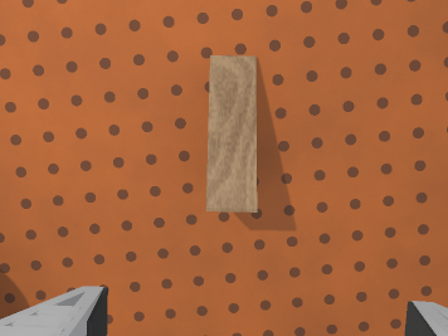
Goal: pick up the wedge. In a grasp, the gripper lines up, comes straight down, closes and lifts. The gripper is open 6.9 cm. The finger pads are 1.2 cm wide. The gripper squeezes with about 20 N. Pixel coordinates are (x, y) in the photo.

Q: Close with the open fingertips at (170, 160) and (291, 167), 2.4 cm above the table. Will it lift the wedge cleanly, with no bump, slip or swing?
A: Yes
